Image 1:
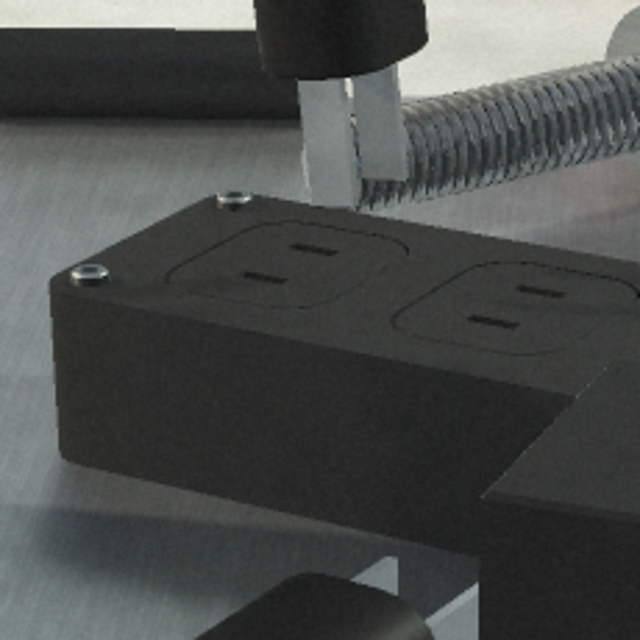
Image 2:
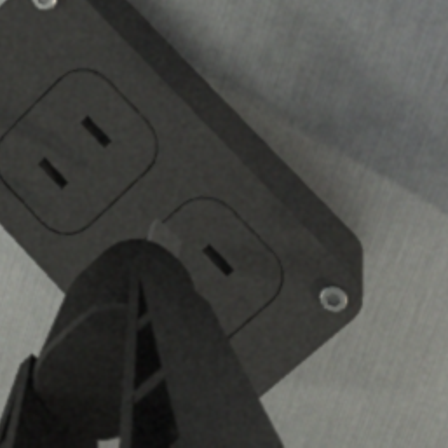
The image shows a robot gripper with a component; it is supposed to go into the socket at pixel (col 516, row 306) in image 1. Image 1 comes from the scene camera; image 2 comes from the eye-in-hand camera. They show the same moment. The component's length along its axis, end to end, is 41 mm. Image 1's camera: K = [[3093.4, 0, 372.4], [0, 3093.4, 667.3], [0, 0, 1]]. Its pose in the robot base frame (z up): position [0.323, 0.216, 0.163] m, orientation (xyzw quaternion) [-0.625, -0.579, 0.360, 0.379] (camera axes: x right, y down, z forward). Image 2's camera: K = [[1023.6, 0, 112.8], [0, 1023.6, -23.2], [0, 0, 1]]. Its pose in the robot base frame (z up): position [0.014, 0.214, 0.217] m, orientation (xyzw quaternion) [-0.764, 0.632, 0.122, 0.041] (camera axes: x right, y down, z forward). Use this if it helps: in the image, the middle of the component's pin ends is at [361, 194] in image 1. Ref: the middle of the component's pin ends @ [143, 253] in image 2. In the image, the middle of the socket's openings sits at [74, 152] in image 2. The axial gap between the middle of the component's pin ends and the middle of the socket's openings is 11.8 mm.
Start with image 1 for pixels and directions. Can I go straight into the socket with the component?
No. Swing the component's tail end 6 degrees right and 3 degrees towards the camera, pivoting on its tip. Shift the component 20.0 mm right and 10.0 mm towards the camera. Then guide it straight in.
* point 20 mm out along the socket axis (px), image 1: [518, 156]
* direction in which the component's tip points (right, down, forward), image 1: [0.11, 0.91, 0.40]
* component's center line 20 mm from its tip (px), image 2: [127, 305]
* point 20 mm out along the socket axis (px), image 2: [43, 181]
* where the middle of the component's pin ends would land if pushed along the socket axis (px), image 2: [155, 232]
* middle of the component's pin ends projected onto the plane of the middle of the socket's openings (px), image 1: [362, 280]
